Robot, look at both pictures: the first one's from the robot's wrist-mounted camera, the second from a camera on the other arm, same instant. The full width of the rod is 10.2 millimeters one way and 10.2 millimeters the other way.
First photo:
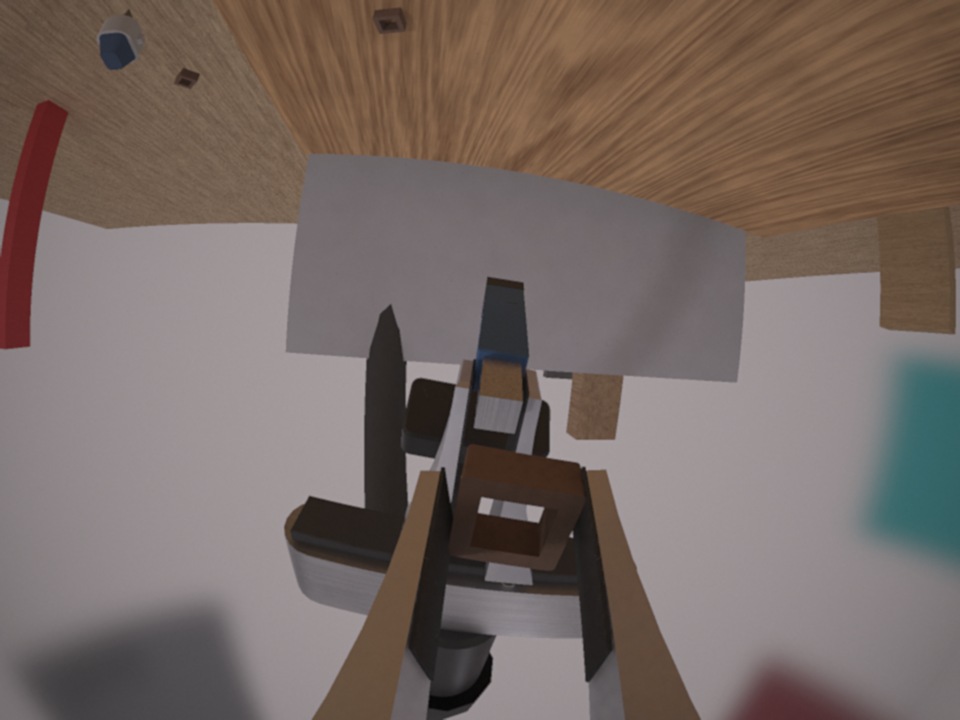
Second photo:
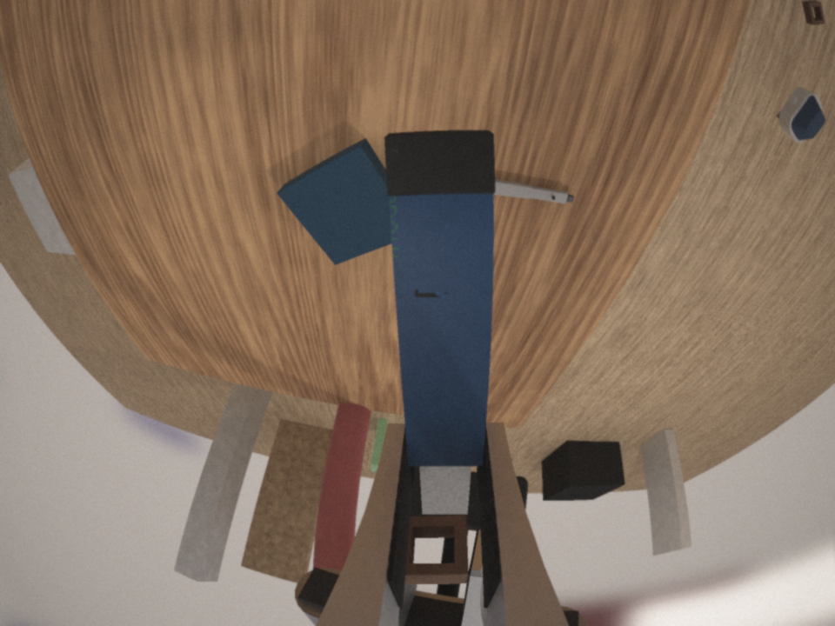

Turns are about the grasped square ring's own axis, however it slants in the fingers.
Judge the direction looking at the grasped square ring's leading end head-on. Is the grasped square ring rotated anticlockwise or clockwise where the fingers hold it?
Anticlockwise

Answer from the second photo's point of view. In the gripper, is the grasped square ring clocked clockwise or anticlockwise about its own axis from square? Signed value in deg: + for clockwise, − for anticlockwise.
-12

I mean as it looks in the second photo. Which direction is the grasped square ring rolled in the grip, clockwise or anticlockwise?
Anticlockwise

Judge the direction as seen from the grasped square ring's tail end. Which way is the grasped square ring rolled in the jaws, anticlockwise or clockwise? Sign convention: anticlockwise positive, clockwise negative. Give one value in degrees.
-12
